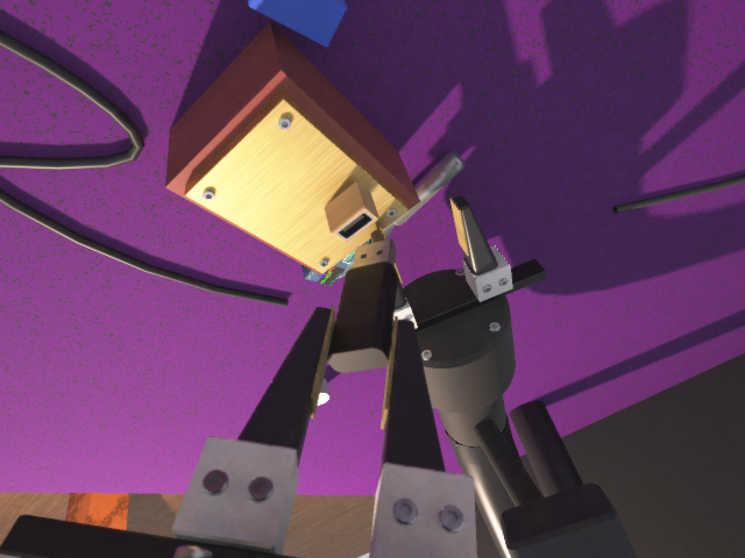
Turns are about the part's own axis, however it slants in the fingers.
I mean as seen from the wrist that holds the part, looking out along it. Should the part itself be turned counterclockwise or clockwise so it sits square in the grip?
clockwise
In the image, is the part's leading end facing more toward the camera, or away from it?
away
